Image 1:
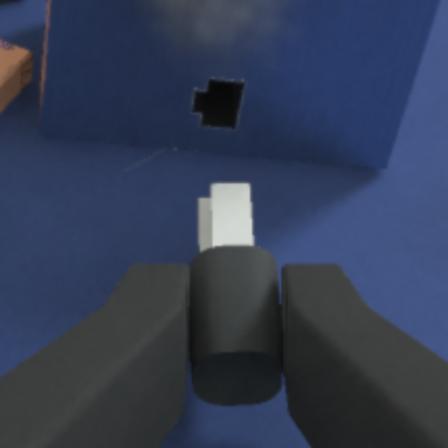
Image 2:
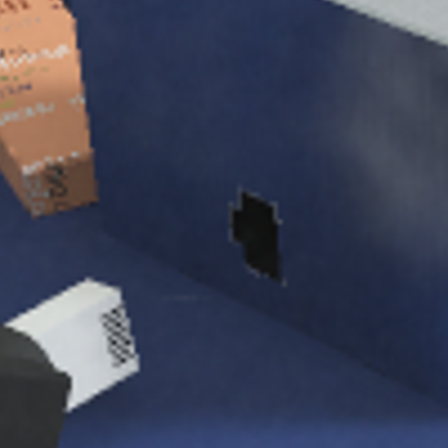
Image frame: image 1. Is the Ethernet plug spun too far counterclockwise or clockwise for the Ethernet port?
Counterclockwise

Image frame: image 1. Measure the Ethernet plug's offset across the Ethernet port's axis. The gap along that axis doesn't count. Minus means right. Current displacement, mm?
-0.8 mm

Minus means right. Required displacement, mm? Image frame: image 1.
0.8 mm

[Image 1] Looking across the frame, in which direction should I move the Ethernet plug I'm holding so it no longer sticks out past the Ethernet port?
To the left.
